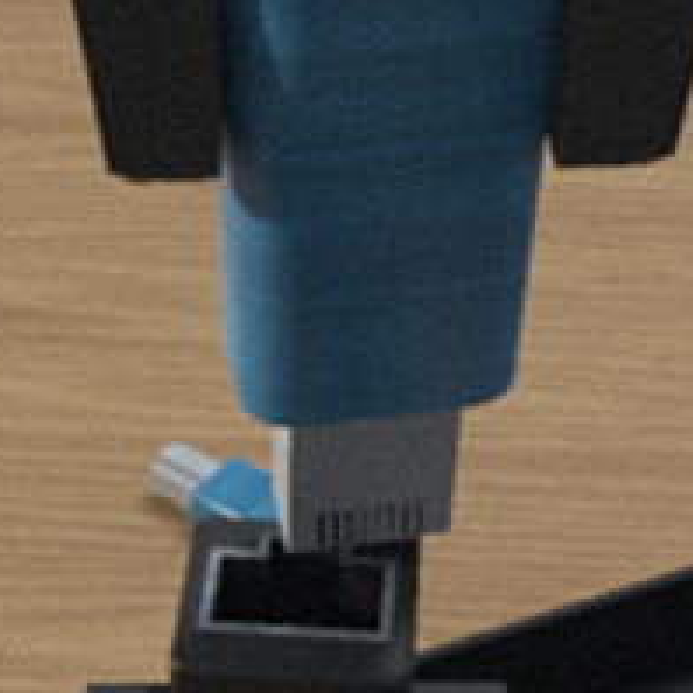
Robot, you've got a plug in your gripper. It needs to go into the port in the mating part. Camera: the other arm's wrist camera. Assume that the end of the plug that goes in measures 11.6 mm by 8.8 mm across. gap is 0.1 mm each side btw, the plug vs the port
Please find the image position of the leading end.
(360, 510)
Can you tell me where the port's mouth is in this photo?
(298, 593)
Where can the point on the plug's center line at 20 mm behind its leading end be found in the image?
(370, 299)
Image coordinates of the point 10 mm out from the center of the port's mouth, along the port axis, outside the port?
(298, 485)
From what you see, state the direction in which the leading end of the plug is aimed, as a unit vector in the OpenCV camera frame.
[-0.01, 0.63, 0.78]
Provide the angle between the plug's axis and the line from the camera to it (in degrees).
43
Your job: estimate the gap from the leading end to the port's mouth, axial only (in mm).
2
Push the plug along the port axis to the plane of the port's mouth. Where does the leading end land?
(359, 532)
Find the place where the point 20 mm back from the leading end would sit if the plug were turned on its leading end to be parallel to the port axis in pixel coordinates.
(365, 279)
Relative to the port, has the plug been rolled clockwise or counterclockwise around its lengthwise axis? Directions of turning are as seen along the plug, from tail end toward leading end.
Counterclockwise
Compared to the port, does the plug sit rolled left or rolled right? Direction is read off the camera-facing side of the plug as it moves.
Right
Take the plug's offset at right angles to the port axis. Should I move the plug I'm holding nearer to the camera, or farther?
I should move it nearer.
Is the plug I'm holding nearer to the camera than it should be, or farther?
It's farther than it should be.
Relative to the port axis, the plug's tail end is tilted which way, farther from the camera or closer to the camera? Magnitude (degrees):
6° closer
